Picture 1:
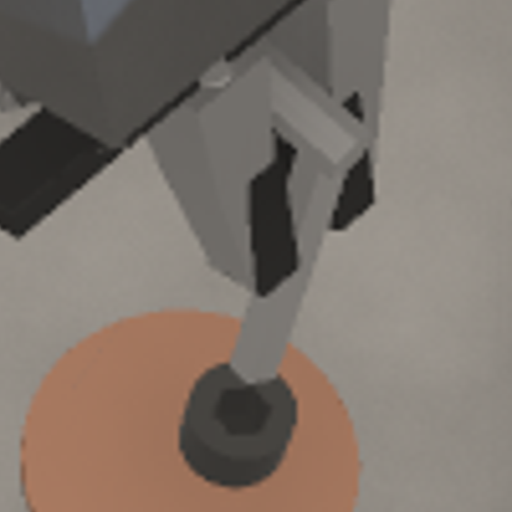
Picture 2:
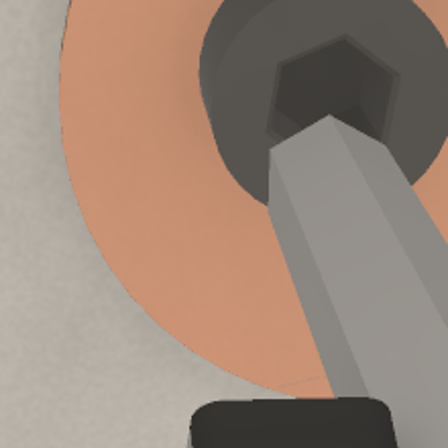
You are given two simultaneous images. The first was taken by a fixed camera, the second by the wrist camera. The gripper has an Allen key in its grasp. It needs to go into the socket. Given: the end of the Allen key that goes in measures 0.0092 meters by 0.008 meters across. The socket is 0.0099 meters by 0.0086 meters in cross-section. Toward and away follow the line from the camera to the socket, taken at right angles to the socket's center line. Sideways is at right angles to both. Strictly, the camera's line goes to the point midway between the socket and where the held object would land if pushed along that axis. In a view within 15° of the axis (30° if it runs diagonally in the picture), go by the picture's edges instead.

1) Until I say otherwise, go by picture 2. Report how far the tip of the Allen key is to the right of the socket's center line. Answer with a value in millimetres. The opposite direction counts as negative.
-2.9
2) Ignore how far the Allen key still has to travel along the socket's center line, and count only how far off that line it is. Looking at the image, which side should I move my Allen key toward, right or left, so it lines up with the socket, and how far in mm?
Right, 2.9 mm
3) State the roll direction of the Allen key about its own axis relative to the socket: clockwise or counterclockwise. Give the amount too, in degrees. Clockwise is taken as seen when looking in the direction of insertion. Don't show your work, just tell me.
Counterclockwise, 7.8°
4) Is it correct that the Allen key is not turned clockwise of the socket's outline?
Yes
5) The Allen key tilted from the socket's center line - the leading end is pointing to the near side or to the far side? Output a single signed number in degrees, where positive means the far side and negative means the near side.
0.0
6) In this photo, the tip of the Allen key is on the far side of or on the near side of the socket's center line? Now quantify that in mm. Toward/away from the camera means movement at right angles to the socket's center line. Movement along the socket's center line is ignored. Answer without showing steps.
Far side, 0.5 mm
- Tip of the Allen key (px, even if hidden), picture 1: (255, 362)
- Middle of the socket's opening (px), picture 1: (242, 409)
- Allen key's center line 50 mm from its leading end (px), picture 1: (301, 221)
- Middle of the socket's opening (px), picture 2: (332, 104)
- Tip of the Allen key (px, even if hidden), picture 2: (324, 176)
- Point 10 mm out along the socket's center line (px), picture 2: (353, 141)
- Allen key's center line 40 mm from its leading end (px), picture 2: (443, 421)
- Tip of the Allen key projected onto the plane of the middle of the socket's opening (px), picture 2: (301, 128)
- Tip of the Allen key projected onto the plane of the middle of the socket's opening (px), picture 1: (244, 394)
